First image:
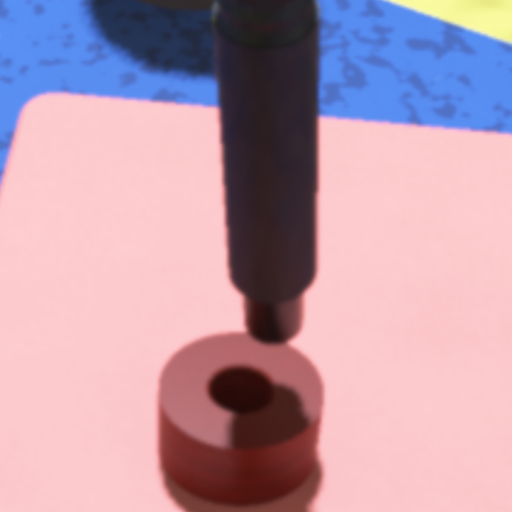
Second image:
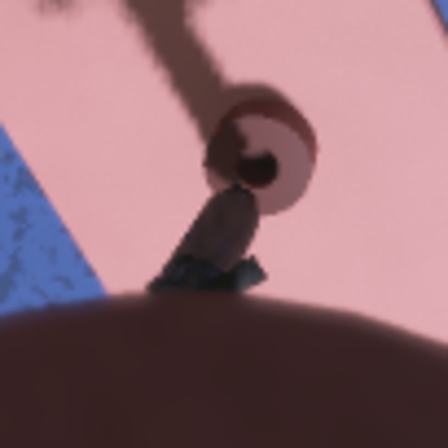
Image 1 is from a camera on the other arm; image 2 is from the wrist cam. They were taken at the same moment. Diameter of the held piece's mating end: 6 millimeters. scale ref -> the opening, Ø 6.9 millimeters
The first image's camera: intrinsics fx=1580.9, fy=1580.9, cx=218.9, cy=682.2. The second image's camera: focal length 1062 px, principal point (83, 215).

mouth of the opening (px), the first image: (241, 388)
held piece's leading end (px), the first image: (273, 323)
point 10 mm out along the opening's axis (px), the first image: (246, 313)
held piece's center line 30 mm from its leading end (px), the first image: (268, 77)
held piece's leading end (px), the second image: (238, 203)
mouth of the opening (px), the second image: (256, 167)
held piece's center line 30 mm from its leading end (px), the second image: (201, 270)
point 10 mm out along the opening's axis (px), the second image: (246, 193)
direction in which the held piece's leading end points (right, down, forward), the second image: [0.29, -0.30, 0.91]
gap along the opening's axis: 7.6 mm
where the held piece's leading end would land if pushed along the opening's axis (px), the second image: (246, 183)
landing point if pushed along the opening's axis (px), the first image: (268, 379)
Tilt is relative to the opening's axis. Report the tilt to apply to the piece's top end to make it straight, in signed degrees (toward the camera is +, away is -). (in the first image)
-7°
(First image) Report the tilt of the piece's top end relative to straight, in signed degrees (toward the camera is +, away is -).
+7°
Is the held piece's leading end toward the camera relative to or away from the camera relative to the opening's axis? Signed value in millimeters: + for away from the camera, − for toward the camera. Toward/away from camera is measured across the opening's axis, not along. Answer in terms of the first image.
+1.7
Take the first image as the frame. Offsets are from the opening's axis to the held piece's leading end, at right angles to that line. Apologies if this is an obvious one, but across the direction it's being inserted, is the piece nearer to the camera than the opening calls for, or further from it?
further
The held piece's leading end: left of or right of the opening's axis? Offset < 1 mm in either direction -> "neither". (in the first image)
right
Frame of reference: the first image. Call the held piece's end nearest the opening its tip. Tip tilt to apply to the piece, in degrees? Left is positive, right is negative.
+5°
